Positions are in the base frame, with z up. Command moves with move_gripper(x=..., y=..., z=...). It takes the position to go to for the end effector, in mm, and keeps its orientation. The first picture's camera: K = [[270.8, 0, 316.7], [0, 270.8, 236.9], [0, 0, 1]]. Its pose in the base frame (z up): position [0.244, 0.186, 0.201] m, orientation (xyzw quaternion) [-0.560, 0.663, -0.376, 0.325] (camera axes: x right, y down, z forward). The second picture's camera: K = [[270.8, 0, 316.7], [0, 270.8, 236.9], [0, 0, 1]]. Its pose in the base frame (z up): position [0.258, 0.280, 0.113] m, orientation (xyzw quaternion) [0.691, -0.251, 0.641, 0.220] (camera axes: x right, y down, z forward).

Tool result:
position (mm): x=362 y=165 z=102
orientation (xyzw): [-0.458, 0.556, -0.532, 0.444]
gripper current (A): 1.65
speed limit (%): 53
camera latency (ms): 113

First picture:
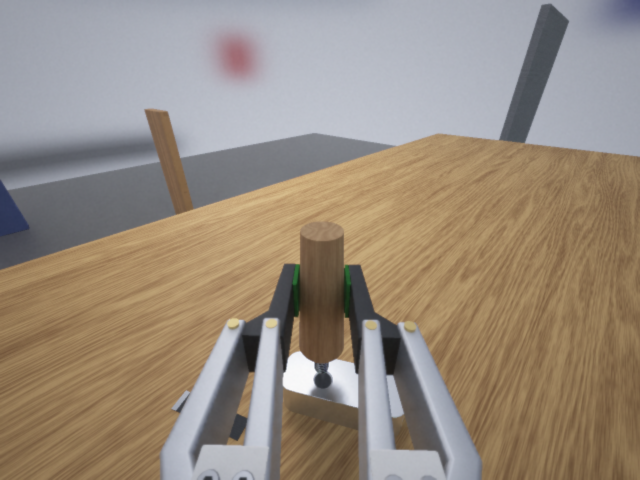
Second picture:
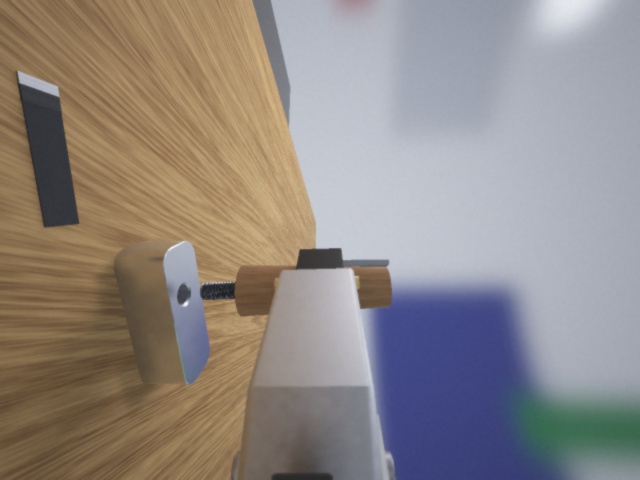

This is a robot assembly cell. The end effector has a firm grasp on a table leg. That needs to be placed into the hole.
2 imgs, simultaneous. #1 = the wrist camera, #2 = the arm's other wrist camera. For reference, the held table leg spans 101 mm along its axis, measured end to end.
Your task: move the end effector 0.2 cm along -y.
move_gripper(x=362, y=163, z=102)

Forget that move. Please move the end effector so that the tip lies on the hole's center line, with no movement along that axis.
move_gripper(x=360, y=164, z=102)

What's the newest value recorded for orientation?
[-0.458, 0.556, -0.532, 0.444]
